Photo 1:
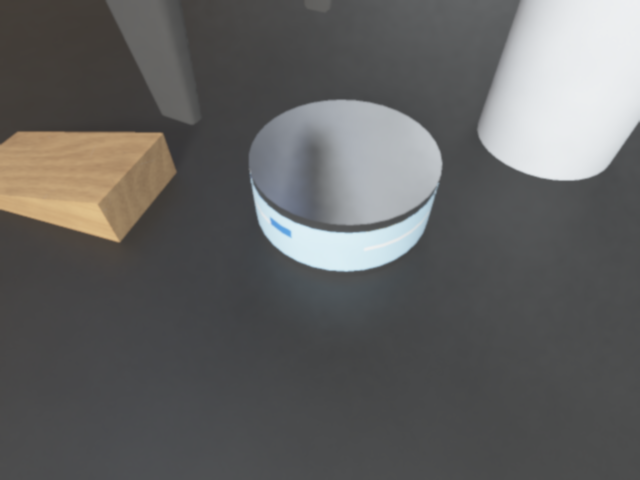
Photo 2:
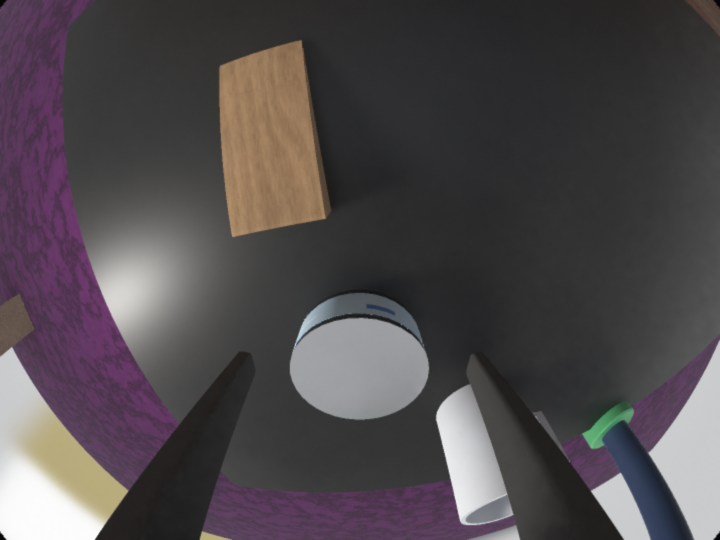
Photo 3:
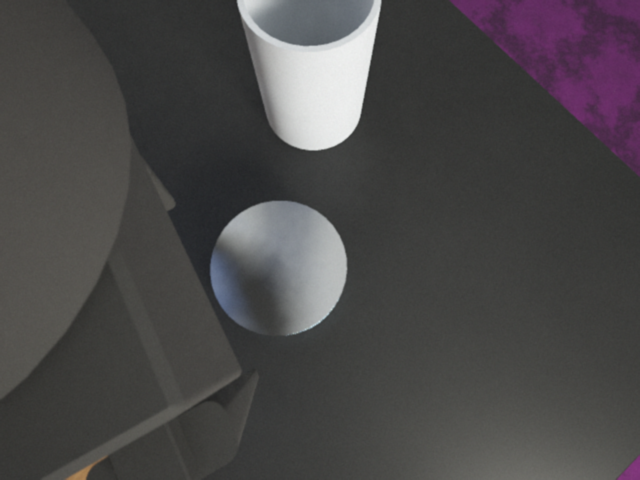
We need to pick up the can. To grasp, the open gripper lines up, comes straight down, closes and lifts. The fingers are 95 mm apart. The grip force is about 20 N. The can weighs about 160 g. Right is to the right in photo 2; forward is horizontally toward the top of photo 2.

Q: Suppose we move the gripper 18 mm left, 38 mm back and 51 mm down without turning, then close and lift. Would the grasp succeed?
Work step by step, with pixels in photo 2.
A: Open fingertips: (263, 355) and (405, 358)
Their height above the table: 19 mm
Way in: a finger hits the can at (414, 380).
Answer: No

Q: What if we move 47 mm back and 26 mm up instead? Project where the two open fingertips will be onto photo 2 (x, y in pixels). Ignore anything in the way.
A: (261, 464) and (459, 465)

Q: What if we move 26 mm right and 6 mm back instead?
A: (311, 376) and (513, 367)

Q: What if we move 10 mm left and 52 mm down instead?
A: (265, 306) and (424, 308)

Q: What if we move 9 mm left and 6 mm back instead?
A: (238, 370) and (446, 375)
